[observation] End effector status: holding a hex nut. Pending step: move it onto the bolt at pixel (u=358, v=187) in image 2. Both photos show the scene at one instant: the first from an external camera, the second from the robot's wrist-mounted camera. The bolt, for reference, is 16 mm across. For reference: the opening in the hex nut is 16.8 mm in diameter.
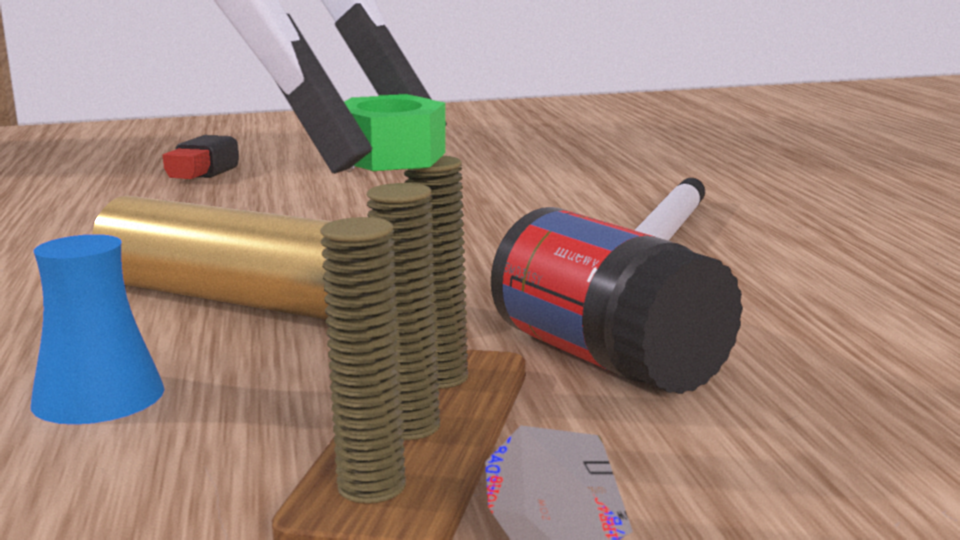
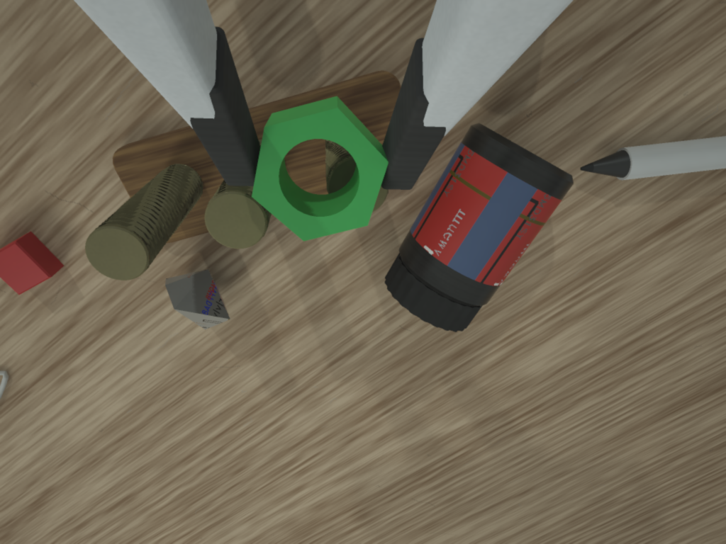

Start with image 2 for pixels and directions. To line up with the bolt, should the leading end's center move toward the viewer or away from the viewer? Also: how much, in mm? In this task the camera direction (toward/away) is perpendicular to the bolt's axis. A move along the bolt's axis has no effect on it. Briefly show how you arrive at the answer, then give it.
Image 2: leading end at (320, 160), bolt at (358, 187)
Image 1: leading end at (390, 157), bolt at (432, 161)
Let g be the gap along the axis, d the offset away from image 2's camera, and s the offset to the right in image 2
s ≈ -8.1 mm
In image 2 it looks -8.1 mm out along the axis: 0.3 g + 0.95 d + 0.11 s = -8.1
In image 1 it looks 1.3 mm out along the axis: 0.98 g - 0.09 d + 0.2 s = 1.3
Solving: g = 2.2 mm, d = -8.3 mm
=> 8.3 mm away
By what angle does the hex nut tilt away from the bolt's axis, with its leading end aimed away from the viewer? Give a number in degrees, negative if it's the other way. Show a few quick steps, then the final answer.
Leading end at (320, 160)
10 mm back along its center line: (319, 174)
If it were straight, that would be at (320, 172)
The difference has a component of 1.9 px away from the viewer
At about 4.62 px/mm, that's 1.9 / 4.62 = 0.4 mm
Its back end leans asin(0.4 / 10) = 2° that way, so its leading end points toward the viewer
=> -2
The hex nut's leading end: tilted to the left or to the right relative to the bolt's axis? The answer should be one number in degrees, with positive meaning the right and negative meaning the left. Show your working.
Leading end at (320, 160)
10 mm back along its center line: (319, 174)
If it were straight, that would be at (320, 172)
The difference has a component of 1.2 px to the left
At about 4.66 px/mm, that's 1.2 / 4.66 = 0.3 mm
Its back end leans asin(0.3 / 10) = 2° that way, so its leading end points to the right
=> 2
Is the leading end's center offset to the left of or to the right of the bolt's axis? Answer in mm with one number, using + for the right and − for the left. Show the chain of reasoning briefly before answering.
Leading end at (320, 160), bolt at (358, 187)
Gap along the axis ≈ 2.2 mm
Pushed straight on, it lands at (320, 158)
Its miss has a component of 33.5 px to the left
Scale that way ≈ 4.12 px/mm
Offset = 33.5 / 4.12 = 8.1 mm
=> -8.1
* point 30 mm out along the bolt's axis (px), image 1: (428, 45)
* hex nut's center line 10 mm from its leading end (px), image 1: (389, 119)
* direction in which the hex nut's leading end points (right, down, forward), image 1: [-0.01, 0.94, 0.34]
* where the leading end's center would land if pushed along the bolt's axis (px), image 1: (390, 165)
